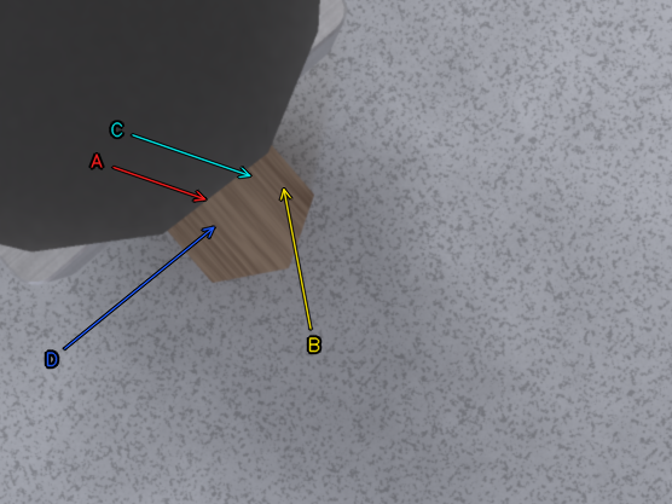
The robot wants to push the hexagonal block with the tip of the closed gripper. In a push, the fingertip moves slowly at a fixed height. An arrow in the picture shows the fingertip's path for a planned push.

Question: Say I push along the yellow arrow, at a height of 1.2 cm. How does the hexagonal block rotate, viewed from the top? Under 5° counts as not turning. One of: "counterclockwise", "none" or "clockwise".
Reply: counterclockwise
